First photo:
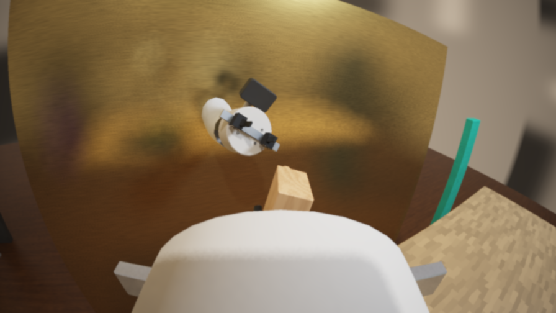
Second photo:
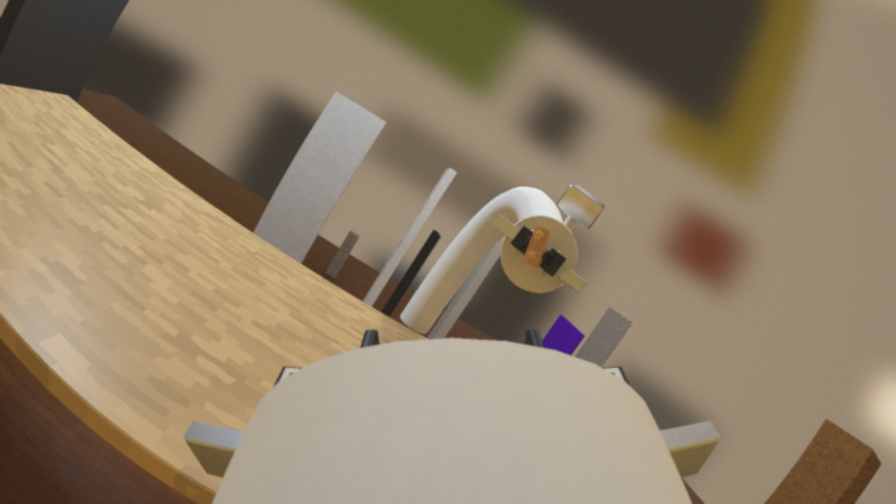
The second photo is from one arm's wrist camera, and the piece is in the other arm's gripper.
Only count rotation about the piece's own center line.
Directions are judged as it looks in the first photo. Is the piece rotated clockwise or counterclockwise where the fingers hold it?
Clockwise
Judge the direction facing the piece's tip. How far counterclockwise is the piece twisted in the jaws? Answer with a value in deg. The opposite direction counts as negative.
17
